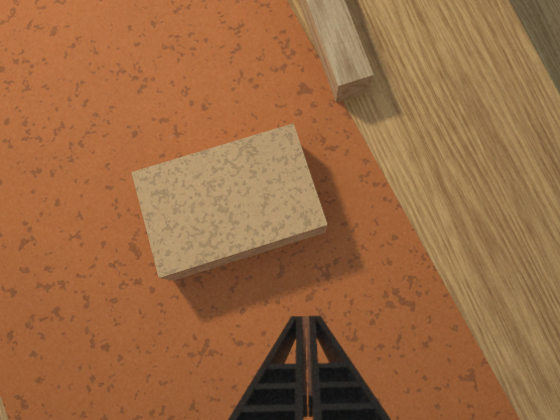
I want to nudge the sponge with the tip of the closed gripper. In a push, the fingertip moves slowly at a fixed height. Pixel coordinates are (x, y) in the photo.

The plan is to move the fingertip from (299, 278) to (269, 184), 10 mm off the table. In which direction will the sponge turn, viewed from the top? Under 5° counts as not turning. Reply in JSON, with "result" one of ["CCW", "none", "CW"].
{"result": "CCW"}

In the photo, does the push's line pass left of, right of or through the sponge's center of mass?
Right of it

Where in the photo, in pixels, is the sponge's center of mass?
(232, 203)

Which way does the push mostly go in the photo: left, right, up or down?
up
